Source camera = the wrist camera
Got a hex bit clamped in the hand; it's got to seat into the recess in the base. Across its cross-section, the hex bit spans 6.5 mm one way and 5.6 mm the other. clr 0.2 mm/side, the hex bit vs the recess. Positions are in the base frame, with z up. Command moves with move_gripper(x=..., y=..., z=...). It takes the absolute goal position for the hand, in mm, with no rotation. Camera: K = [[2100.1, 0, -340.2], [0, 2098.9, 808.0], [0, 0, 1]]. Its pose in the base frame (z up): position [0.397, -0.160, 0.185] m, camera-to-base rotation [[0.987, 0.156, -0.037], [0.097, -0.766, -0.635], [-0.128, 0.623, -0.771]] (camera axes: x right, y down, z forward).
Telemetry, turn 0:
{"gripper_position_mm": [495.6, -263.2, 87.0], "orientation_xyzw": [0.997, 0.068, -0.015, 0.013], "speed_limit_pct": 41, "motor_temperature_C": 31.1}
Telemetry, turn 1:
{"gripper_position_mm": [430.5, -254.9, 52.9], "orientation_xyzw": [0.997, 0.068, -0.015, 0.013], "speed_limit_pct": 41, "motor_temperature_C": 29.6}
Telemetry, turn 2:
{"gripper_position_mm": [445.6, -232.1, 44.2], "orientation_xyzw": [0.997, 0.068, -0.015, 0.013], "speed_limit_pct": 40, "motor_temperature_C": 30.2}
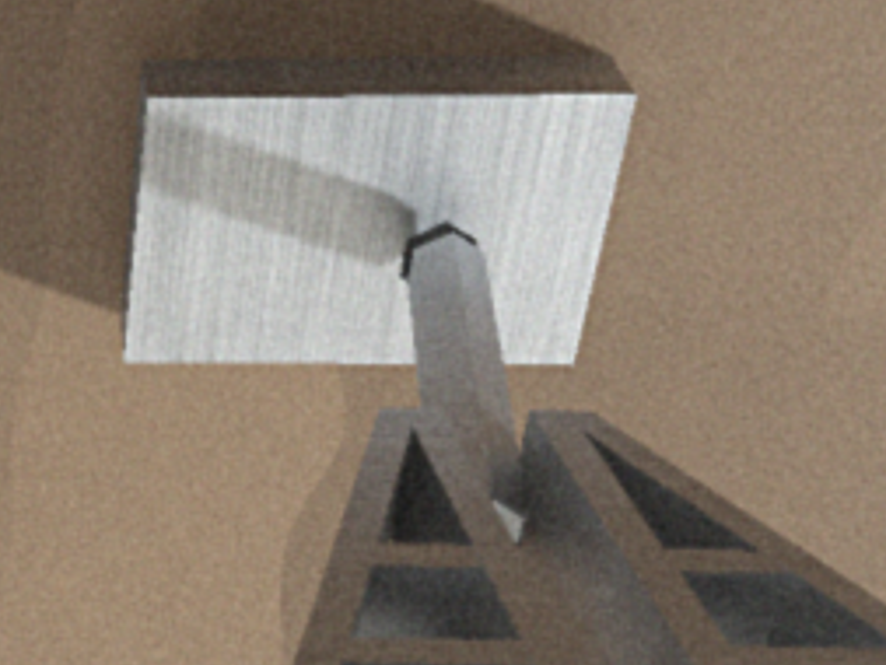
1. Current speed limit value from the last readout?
40%
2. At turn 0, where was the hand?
[495.6, -263.2, 87.0]
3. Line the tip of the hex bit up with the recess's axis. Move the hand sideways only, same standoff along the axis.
move_gripper(x=445.7, y=-232.8, z=44.2)
